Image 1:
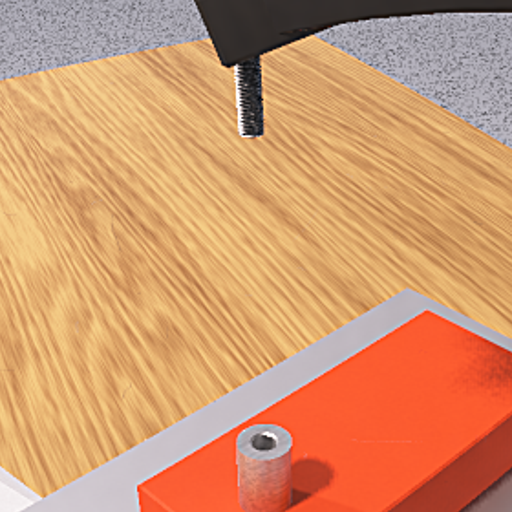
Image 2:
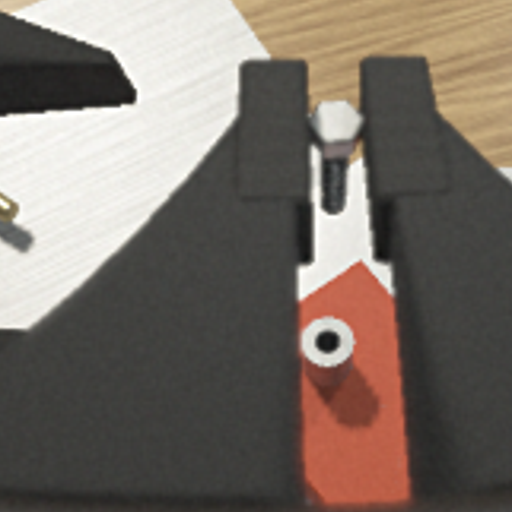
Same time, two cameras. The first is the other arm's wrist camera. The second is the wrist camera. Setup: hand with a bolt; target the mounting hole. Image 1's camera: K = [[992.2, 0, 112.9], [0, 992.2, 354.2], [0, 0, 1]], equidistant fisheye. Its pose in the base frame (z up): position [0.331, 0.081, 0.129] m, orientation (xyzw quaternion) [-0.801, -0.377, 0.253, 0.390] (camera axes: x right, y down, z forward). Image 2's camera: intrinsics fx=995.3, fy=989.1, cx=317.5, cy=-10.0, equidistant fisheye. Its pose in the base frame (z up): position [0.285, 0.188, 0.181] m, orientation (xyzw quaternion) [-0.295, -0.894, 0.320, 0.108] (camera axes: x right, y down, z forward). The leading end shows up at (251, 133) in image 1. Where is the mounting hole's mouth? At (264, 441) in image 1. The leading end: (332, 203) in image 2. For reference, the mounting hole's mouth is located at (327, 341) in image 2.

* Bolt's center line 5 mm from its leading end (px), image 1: (249, 91)
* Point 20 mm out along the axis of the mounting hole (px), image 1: (260, 317)
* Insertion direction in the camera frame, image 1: [0.11, 0.82, 0.57]
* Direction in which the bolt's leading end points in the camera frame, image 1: [0.11, 0.82, 0.57]
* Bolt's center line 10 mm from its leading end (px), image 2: (334, 156)
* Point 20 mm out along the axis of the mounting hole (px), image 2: (329, 290)
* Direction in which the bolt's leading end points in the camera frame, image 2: [0.00, 0.64, 0.77]
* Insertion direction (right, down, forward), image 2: [0.00, 0.64, 0.77]
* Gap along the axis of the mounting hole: 44.6 mm
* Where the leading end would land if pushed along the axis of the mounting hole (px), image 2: (327, 340)
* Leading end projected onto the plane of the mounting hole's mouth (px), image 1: (263, 441)

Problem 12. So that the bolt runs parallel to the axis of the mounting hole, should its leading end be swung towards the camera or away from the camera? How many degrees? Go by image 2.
0 degrees
